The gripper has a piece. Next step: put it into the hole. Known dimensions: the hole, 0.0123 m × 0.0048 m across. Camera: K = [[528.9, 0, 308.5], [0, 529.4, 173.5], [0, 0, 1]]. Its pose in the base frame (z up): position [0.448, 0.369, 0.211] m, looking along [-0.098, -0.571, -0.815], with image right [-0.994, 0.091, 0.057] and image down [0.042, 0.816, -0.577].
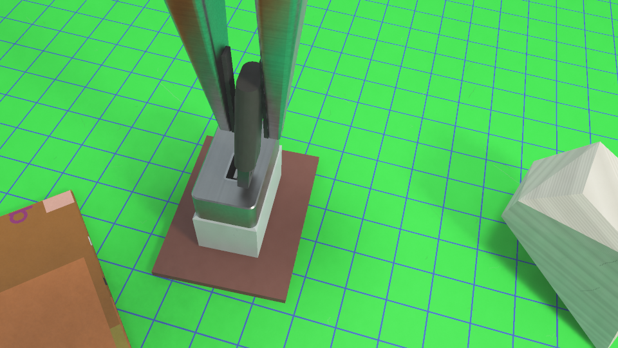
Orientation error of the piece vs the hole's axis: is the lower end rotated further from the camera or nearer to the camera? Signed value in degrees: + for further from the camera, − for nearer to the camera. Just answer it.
1
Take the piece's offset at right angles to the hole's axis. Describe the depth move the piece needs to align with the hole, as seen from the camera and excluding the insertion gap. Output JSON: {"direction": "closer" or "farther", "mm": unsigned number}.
{"direction": "farther", "mm": 7.3}
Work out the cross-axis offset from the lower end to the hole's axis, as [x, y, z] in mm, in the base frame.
[4.4, -7.1, 0.0]
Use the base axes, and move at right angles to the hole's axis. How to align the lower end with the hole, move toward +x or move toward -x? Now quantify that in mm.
+x, 4.4 mm
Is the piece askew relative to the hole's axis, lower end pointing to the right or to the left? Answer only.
left
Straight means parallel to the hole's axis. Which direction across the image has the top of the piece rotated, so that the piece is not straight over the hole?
Right
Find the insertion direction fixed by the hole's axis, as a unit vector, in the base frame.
[0.00, 0.00, -1.00]
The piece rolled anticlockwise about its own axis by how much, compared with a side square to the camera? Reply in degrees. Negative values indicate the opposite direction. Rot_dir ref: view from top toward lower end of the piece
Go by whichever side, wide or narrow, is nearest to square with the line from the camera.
-13
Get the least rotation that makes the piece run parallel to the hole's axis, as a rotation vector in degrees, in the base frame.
[1, 4, 0]
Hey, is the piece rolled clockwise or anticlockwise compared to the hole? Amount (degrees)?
0 degrees
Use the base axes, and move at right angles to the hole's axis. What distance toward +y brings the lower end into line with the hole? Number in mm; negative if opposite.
-7.1
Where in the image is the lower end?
(246, 175)
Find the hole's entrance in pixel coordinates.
(235, 166)
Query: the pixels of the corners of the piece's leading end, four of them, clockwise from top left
(245, 162), (256, 164), (248, 189), (236, 186)
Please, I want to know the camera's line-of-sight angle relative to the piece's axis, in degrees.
34 degrees
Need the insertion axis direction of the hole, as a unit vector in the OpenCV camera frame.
[-0.06, 0.58, 0.82]
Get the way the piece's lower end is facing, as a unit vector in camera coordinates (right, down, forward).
[-0.12, 0.57, 0.82]
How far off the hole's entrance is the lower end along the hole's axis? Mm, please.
3.8 mm
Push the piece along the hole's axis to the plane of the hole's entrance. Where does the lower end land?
(247, 181)
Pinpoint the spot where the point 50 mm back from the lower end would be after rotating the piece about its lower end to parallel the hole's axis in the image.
(240, 83)
